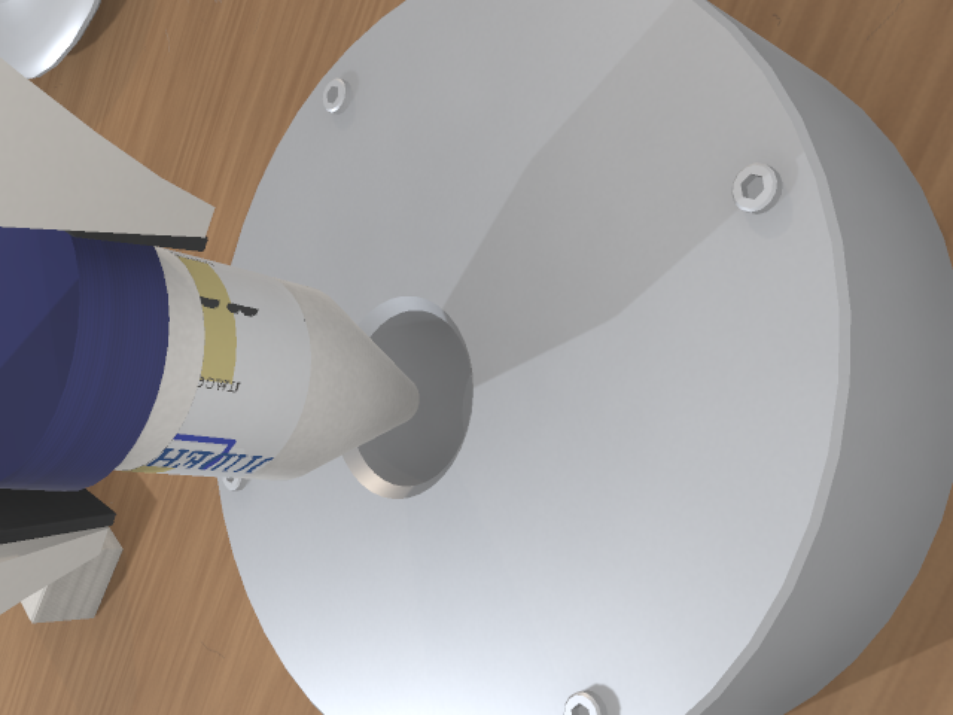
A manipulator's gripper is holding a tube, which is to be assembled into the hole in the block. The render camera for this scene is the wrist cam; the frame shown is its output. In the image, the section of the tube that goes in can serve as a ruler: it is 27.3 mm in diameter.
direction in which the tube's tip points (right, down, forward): [0.60, 0.14, 0.78]
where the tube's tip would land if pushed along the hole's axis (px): (404, 400)

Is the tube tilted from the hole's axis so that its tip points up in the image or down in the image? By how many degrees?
2° down

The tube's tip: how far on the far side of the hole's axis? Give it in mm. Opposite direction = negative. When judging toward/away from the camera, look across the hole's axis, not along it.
-1.5

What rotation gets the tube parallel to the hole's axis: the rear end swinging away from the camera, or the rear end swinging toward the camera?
away
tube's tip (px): (402, 400)
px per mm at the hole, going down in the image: 6.3
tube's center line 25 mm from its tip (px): (283, 381)

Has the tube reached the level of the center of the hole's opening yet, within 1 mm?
yes

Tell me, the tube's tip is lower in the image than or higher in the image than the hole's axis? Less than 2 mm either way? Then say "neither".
neither
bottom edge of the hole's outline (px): (389, 485)
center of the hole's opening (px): (398, 396)
